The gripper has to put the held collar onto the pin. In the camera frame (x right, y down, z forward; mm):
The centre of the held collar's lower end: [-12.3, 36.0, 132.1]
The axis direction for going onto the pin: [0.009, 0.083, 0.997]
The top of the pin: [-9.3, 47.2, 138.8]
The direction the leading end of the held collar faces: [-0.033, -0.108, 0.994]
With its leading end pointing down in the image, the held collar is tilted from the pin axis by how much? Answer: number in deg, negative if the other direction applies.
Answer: -10.9
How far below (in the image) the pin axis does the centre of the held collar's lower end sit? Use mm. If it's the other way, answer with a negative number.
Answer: -10.6
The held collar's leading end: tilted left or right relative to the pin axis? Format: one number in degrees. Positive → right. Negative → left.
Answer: -2.4
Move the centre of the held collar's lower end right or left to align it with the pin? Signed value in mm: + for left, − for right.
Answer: -2.9
